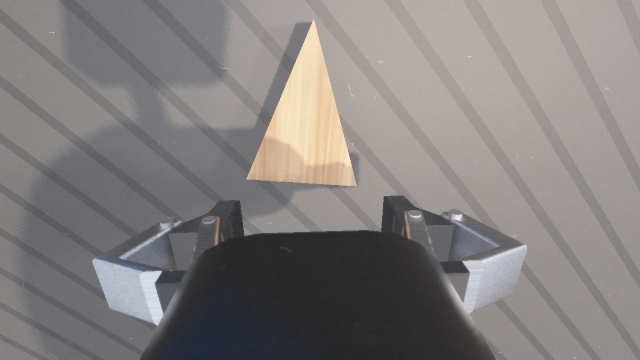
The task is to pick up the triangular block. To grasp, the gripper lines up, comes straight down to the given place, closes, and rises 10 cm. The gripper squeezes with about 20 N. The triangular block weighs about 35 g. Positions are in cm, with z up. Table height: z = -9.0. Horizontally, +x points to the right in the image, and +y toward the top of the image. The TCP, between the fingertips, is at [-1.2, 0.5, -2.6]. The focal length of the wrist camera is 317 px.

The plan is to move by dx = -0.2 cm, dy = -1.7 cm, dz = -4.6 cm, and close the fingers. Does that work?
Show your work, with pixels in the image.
Open fingertips: [256, 203] and [360, 200]
Their height above the table: 1.8 cm
Way in: clear.
Between the pads: nothing. They close 0.3 cm to the side of it.
Answer: No

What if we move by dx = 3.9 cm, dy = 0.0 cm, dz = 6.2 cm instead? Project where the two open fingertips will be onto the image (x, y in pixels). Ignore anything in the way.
[349, 336] and [579, 327]

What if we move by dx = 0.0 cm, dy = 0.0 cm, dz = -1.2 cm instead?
[247, 204] and [376, 201]

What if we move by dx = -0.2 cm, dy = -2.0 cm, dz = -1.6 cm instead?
[248, 235] and [368, 231]

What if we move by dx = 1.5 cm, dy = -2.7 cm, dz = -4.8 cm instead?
[286, 214] and [386, 211]

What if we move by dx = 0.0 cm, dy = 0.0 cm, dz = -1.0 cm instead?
[246, 207] and [377, 203]

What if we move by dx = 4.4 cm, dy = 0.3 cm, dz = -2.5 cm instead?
[337, 185] and [456, 181]
